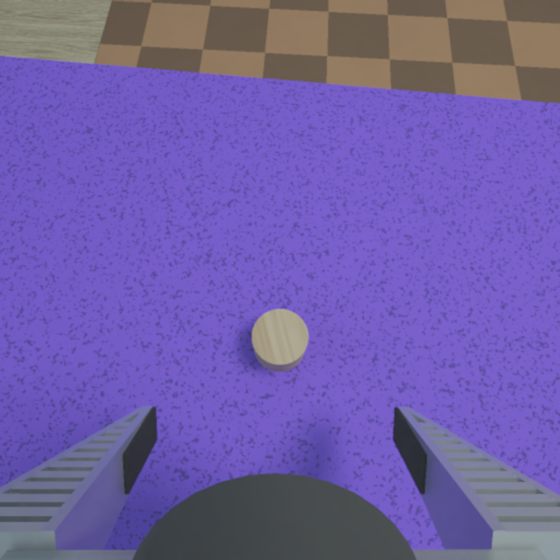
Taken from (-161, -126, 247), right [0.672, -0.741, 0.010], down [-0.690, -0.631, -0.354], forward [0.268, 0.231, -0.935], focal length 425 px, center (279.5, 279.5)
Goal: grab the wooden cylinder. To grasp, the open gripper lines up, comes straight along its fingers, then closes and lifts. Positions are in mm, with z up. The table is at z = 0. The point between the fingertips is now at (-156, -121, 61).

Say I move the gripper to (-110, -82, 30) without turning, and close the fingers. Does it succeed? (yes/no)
no

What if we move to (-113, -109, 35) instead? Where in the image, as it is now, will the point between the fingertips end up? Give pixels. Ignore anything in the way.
(314, 343)
